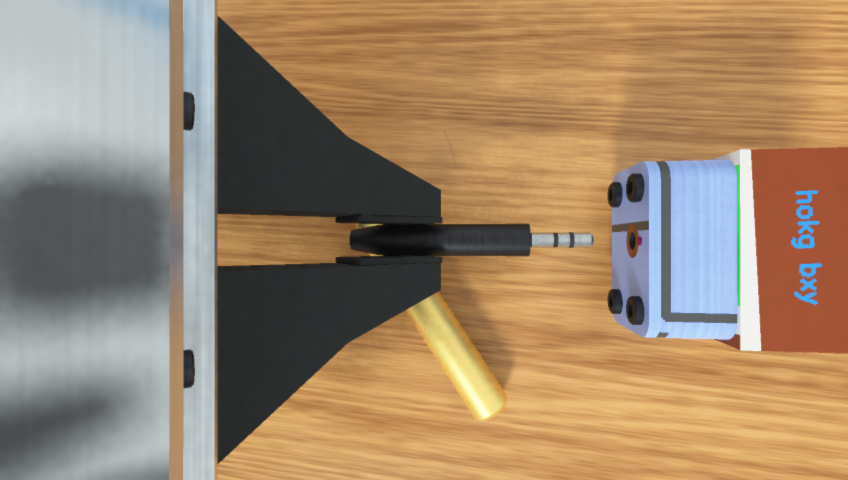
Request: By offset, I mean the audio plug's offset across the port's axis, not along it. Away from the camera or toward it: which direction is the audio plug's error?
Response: Toward the camera.

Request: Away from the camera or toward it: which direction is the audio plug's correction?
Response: Away from the camera.
